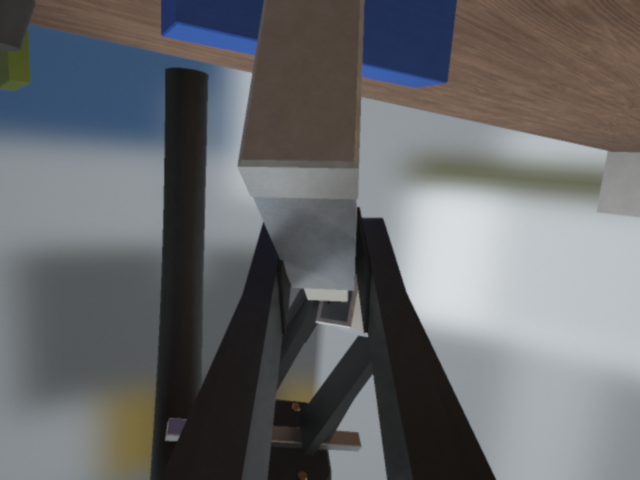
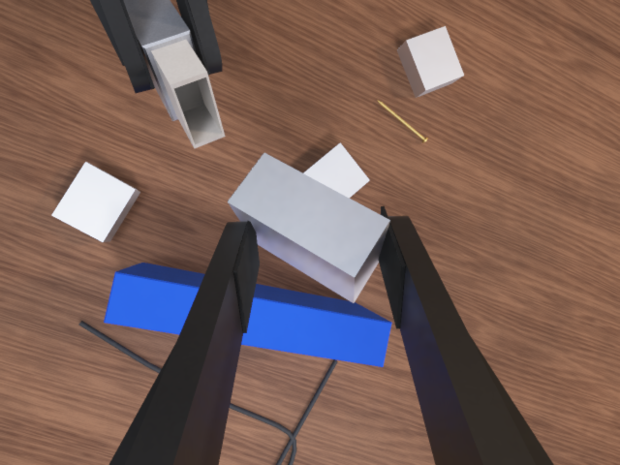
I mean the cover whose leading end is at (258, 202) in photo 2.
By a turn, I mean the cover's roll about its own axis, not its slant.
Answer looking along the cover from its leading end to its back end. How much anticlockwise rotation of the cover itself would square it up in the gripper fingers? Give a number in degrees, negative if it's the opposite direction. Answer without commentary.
6
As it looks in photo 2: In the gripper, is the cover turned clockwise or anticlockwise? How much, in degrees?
anticlockwise, 6°
